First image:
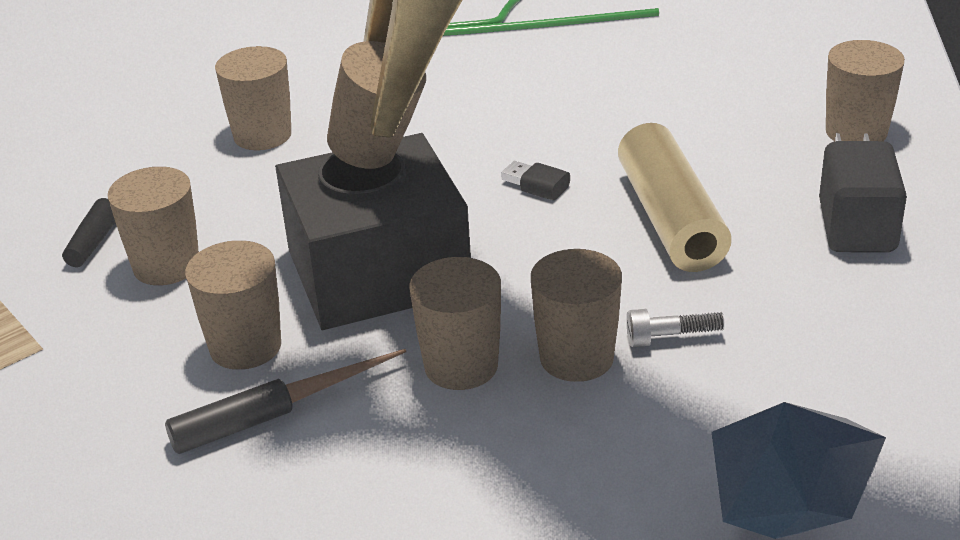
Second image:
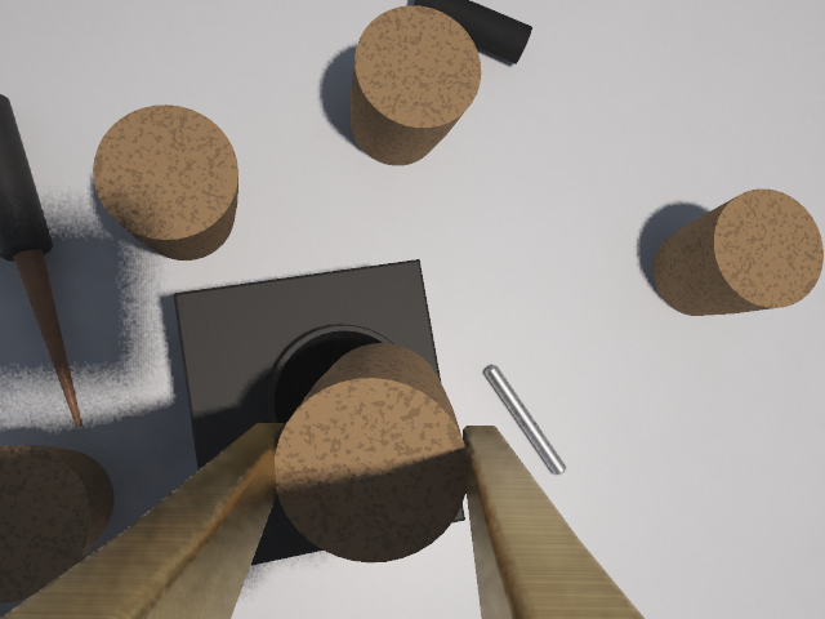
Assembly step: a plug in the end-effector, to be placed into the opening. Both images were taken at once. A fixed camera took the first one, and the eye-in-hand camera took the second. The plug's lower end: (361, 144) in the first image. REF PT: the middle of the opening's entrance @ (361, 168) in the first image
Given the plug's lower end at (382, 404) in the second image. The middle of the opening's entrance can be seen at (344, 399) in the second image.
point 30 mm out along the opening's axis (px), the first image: (354, 107)
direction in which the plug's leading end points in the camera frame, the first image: [-0.28, 0.68, 0.67]
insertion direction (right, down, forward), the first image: [0.05, 0.80, 0.60]
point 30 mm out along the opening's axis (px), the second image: (358, 397)
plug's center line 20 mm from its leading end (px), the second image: (377, 432)
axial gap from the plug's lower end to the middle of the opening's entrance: 7 mm
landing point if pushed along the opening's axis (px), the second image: (378, 404)
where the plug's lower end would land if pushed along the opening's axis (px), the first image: (362, 158)
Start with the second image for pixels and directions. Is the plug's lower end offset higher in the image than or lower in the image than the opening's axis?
lower
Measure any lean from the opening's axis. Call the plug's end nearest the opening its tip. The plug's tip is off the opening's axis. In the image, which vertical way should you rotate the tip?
Down
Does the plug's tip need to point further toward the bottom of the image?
Yes
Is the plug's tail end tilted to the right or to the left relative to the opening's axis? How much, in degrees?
10.3 degrees left
